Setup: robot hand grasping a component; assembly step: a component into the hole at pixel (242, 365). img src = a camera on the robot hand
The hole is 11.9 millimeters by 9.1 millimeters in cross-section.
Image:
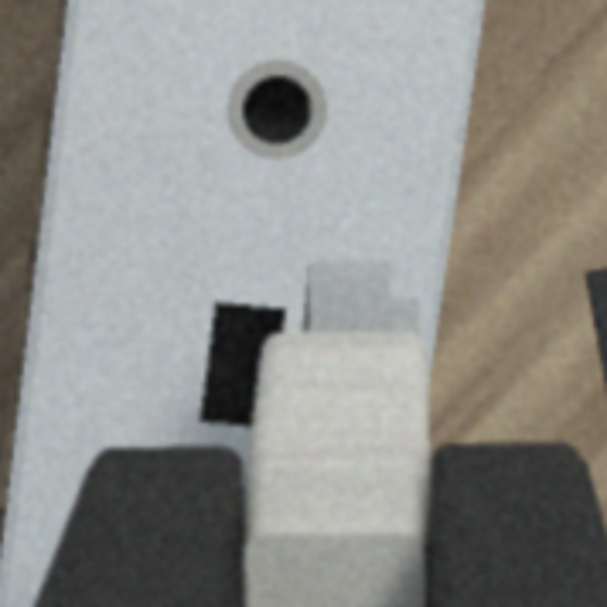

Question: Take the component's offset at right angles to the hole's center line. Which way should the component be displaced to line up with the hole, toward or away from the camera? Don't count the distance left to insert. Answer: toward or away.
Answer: away
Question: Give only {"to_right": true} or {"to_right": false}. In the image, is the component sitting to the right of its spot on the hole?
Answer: {"to_right": true}
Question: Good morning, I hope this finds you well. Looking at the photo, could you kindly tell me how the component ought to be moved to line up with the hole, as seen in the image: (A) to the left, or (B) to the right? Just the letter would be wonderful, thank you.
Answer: A
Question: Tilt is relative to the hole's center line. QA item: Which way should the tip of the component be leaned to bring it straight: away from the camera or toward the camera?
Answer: The tip should be leaned 9.5° away from the camera.
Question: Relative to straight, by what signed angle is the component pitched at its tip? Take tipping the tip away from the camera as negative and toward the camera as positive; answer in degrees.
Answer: +9.5°
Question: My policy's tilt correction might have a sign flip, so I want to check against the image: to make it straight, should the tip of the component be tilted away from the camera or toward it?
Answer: The tip should be tilted away from the camera.
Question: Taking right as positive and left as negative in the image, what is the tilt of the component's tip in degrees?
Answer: 10.4°
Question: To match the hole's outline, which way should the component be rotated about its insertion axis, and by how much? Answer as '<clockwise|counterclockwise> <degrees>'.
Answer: clockwise 9.7
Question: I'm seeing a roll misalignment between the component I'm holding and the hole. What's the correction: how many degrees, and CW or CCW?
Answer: 9.7° CW
